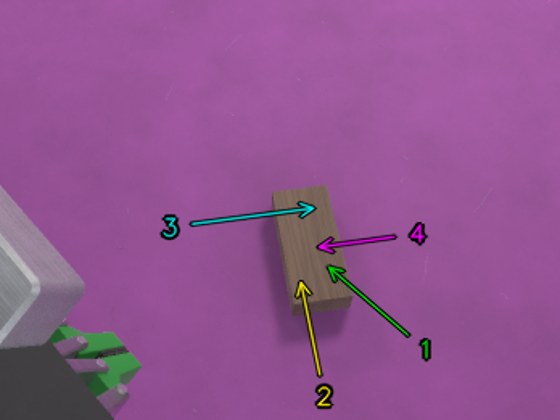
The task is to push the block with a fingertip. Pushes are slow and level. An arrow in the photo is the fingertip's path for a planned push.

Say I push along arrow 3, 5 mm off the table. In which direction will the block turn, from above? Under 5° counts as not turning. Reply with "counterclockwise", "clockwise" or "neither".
clockwise
